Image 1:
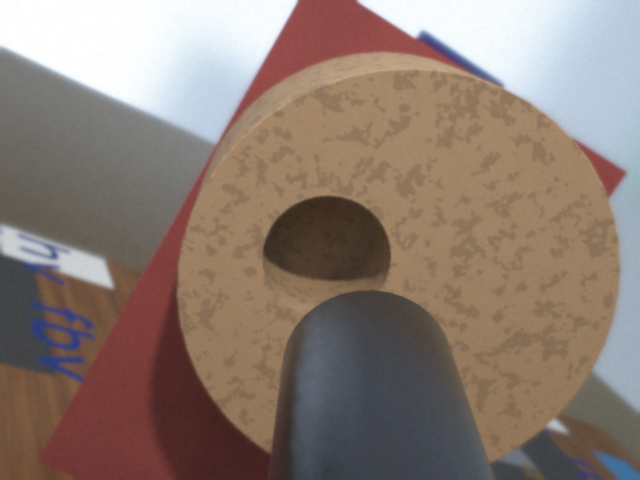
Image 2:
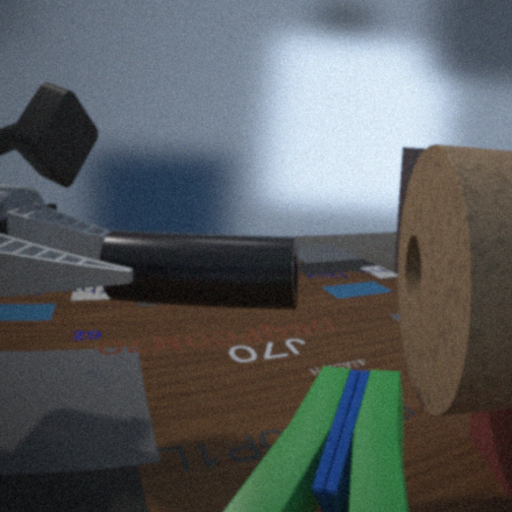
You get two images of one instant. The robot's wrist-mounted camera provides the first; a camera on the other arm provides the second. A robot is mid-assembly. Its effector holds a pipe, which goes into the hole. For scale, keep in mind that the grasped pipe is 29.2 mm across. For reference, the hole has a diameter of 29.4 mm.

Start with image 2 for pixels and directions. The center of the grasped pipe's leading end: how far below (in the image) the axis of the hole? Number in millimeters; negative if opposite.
2.6
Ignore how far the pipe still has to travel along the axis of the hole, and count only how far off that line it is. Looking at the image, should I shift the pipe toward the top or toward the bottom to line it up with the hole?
Shift it toward the top of the image.
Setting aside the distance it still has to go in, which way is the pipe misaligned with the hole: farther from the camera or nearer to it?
Nearer
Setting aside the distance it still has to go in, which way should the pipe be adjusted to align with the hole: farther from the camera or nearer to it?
Farther
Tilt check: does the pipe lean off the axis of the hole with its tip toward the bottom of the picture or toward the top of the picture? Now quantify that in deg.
up, 1 degree
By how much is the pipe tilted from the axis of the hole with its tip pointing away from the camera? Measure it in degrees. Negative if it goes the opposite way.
-4
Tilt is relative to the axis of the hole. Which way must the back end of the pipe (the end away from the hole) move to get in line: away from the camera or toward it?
Toward it
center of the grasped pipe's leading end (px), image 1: [367, 369]
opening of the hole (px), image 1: [326, 258]
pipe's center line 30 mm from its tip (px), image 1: [377, 470]
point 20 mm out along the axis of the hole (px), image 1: [333, 289]
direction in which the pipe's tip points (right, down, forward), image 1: [0.01, -0.30, 0.95]
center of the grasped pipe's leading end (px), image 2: [295, 273]
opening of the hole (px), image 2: [412, 269]
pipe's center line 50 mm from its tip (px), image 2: [177, 269]
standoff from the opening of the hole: 49.0 mm
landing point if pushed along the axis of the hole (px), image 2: [415, 275]
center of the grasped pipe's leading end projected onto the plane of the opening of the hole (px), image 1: [342, 273]
